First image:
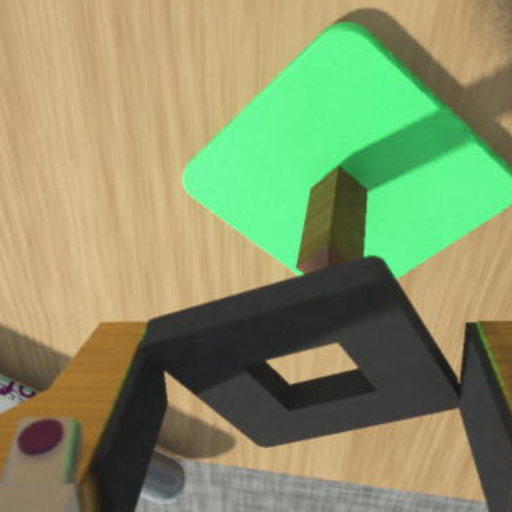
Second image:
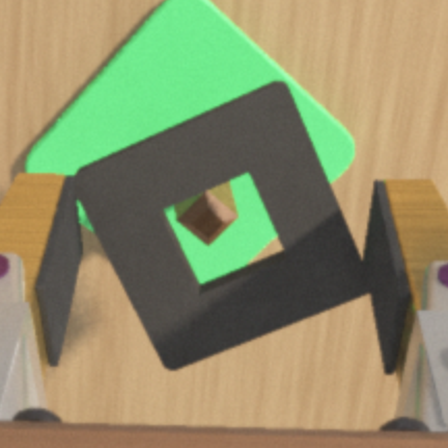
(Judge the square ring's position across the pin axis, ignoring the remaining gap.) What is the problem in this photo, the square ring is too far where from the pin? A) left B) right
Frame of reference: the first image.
A
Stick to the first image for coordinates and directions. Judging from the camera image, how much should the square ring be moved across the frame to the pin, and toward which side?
1.1 mm toward the right
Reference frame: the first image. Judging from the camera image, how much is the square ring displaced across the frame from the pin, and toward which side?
1.1 mm toward the left
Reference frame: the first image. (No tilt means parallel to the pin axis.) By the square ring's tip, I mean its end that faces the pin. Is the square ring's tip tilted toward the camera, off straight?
Yes.
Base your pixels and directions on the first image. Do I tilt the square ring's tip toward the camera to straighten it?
No.
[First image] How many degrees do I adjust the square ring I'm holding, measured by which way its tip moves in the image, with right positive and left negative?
6.5°
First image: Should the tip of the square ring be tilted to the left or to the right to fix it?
The tip should be tilted to the right.
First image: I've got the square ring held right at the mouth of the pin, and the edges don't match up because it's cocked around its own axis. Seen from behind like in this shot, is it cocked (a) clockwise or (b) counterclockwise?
a
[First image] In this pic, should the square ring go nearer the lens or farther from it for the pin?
Nearer
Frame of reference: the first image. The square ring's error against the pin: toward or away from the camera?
Away
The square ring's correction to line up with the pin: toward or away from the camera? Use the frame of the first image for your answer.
Toward
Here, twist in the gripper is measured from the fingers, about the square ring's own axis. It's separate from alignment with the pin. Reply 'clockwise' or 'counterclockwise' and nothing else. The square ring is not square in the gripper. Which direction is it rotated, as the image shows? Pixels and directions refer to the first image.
counterclockwise
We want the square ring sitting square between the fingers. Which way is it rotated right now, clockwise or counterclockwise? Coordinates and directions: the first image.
Right now it's rotated counterclockwise, by 24.9°.
